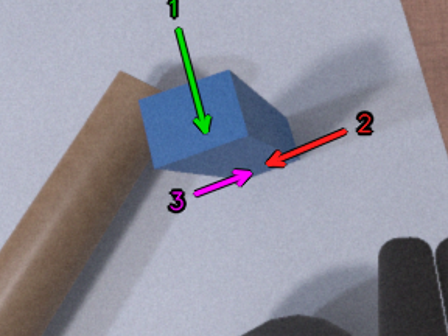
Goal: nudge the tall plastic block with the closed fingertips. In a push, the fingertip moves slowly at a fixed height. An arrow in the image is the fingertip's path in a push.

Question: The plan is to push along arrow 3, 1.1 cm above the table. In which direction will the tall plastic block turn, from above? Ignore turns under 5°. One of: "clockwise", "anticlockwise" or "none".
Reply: anticlockwise
